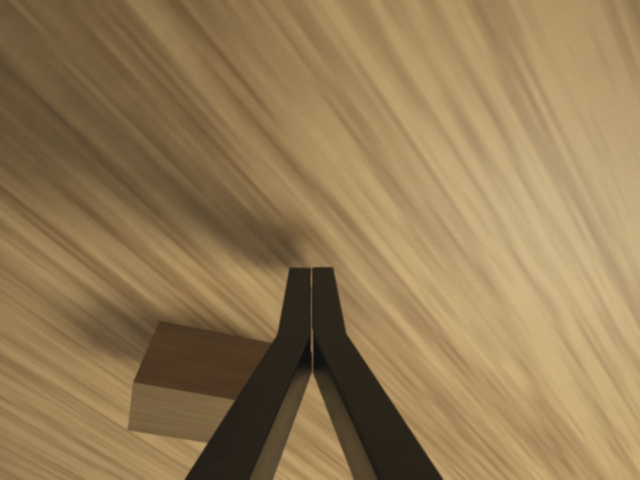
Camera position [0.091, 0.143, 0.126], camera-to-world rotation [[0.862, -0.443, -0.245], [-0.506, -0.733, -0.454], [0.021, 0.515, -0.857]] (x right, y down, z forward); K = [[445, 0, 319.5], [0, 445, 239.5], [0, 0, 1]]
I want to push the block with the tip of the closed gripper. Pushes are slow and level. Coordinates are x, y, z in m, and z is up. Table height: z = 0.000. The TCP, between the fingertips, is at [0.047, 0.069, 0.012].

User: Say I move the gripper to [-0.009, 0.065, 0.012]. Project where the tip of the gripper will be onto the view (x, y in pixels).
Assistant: [179, 360]

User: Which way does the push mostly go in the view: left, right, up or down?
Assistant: left

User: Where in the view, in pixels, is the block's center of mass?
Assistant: [210, 385]

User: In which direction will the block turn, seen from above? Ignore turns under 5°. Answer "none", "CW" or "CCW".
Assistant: CCW

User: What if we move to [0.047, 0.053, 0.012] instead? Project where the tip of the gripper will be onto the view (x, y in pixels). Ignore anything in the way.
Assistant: [335, 318]
